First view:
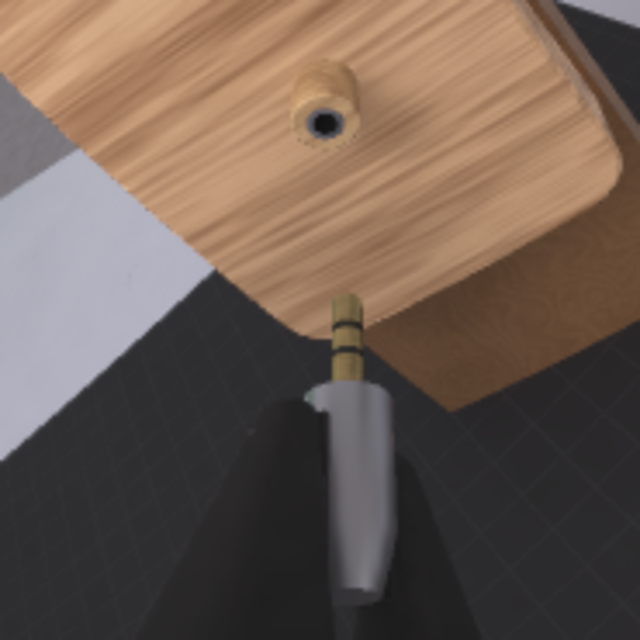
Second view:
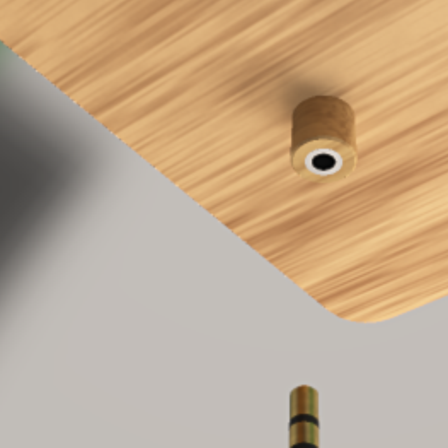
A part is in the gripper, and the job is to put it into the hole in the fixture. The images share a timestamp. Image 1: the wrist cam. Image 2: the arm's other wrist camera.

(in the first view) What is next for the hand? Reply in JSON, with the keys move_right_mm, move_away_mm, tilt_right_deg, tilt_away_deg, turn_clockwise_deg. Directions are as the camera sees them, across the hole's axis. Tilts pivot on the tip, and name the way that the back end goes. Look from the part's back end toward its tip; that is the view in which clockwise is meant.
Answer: {"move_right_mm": -2.3, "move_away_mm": 1.5, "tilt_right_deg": 1, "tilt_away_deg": -6, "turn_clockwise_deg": 0}

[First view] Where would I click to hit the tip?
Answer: (347, 298)

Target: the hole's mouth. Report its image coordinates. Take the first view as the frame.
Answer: (325, 123)

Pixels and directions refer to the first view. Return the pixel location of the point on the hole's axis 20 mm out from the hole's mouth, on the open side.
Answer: (326, 213)

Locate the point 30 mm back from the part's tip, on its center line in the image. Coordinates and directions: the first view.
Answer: (348, 538)

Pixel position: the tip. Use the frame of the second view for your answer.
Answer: (304, 391)

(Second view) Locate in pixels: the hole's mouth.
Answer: (323, 161)

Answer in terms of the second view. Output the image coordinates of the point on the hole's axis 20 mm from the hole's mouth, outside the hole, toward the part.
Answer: (323, 268)

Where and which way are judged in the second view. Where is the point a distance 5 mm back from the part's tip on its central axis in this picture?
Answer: (304, 429)

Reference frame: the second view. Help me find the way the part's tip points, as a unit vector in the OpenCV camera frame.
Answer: [0.00, -0.51, 0.86]

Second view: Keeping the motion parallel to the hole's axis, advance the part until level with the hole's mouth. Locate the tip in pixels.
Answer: (308, 168)

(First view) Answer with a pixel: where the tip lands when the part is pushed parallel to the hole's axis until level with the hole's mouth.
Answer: (340, 115)
